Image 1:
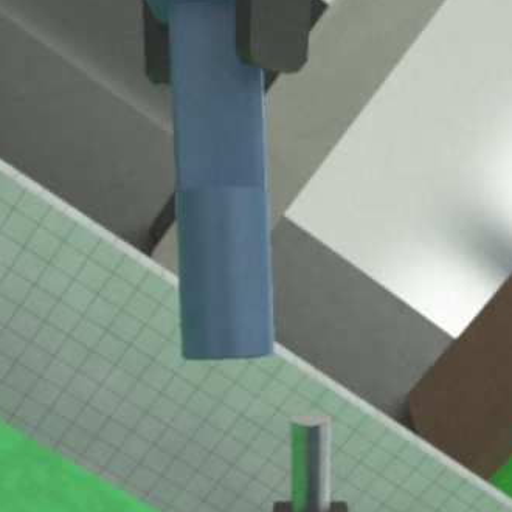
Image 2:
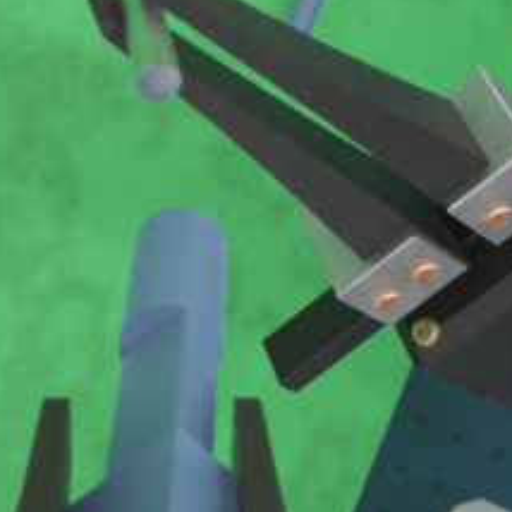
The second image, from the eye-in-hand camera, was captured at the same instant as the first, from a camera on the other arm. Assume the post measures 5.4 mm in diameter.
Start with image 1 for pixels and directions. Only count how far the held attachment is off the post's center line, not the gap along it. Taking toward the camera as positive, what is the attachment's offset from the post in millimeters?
11.0 mm
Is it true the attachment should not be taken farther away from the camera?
No
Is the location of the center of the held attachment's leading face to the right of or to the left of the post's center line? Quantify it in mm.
left, 10.3 mm
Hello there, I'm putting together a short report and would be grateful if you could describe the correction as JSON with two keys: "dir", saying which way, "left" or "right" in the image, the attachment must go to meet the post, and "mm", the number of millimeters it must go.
{"dir": "right", "mm": 10.3}
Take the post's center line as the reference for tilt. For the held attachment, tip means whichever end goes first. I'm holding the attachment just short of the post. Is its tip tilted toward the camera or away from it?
Toward the camera.
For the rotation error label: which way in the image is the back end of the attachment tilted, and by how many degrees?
Left, 1.5°
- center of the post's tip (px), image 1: [310, 418]
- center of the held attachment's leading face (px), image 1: [228, 357]
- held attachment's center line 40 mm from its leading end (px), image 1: [215, 21]
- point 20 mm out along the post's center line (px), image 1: [310, 273]
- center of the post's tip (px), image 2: [159, 82]
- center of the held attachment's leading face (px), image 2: [181, 246]
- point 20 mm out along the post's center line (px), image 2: [183, 188]
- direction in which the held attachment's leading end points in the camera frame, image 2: [0.04, -0.44, 0.89]
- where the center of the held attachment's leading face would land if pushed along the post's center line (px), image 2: [167, 181]
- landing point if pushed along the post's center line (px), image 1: [230, 452]
